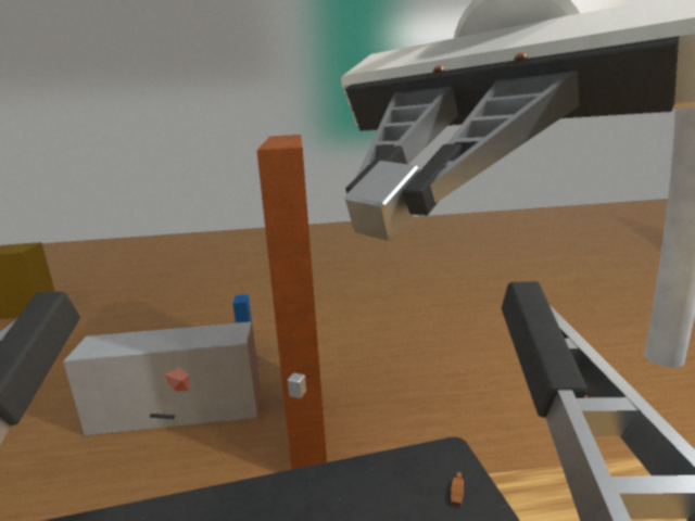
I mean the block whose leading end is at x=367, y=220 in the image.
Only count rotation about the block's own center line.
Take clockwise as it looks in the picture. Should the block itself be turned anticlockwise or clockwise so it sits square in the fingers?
anticlockwise
